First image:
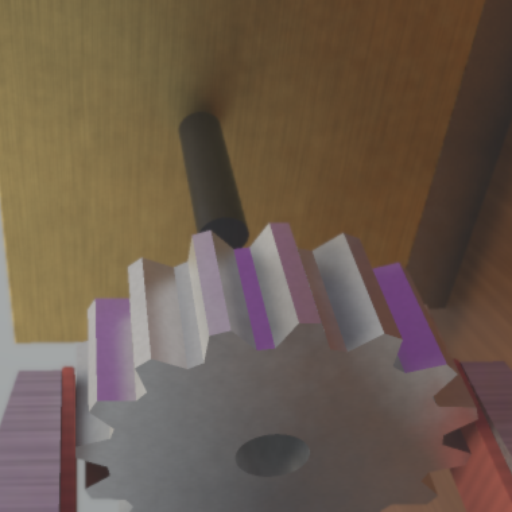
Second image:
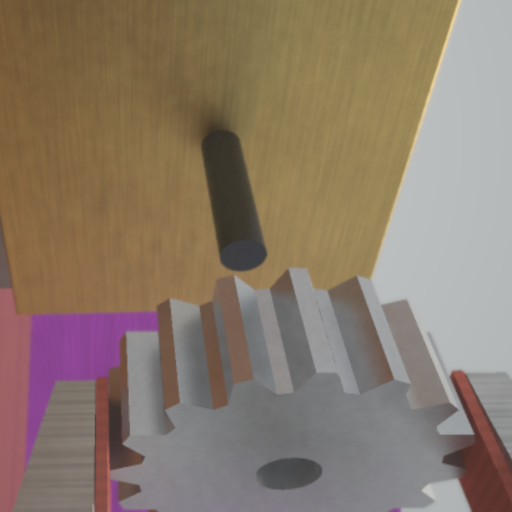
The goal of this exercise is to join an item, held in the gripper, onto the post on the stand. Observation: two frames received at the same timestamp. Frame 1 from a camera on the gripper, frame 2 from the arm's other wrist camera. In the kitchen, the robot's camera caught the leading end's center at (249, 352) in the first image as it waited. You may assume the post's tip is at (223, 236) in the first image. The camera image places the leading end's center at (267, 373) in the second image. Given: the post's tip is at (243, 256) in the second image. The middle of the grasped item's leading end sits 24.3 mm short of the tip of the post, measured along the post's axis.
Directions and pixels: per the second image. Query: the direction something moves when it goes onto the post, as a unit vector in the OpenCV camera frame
[-0.01, -0.63, 0.77]

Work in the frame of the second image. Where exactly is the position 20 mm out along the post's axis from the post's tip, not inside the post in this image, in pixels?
(262, 349)

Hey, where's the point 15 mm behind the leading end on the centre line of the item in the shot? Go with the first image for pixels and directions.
(270, 448)

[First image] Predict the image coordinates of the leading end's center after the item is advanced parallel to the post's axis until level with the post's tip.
(223, 236)

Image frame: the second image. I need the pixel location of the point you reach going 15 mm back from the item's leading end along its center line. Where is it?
(286, 467)

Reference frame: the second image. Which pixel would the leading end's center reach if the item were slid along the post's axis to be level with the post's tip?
(243, 256)

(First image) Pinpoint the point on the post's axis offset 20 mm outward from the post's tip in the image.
(244, 329)

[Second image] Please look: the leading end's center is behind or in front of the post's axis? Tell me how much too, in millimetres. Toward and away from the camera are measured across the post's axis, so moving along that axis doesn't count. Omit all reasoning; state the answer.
behind, 0.1 mm
